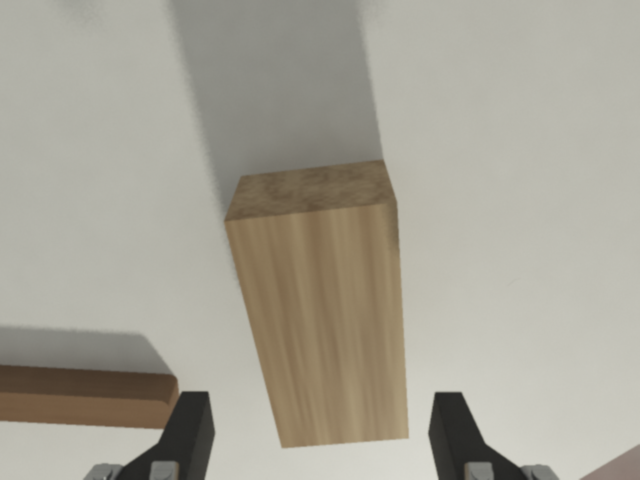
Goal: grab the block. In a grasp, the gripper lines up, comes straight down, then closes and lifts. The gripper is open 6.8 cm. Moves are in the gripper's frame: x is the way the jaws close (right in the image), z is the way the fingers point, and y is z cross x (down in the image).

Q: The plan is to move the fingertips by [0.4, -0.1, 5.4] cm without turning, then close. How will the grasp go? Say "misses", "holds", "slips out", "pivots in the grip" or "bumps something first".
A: holds
